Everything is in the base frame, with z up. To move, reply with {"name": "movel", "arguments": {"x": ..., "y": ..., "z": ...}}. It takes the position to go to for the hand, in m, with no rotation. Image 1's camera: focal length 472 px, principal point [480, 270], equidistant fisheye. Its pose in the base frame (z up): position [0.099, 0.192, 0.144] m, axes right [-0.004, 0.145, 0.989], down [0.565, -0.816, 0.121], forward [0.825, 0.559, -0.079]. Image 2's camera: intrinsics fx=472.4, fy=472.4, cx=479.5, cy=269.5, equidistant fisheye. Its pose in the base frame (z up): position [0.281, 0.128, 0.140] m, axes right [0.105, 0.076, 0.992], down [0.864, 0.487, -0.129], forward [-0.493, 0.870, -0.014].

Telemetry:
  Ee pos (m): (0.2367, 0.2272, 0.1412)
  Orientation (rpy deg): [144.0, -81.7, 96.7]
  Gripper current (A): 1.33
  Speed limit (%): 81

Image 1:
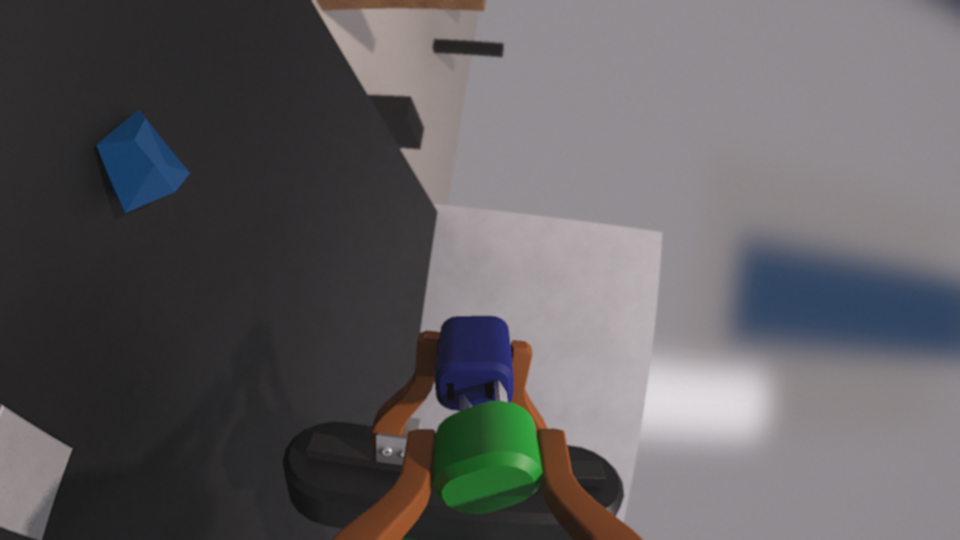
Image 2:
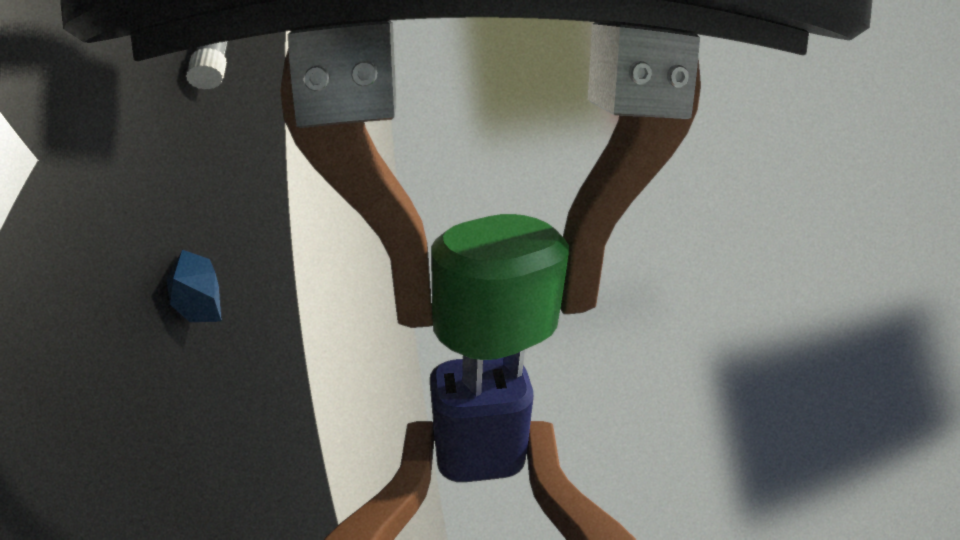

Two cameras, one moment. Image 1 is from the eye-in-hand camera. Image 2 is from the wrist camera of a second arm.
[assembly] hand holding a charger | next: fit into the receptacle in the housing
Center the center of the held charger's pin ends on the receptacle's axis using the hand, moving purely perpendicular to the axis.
{"name": "movel", "arguments": {"x": 0.2363, "y": 0.2268, "z": 0.1368}}

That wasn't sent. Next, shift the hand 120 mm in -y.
{"name": "movel", "arguments": {"x": 0.2367, "y": 0.1072, "z": 0.1412}}
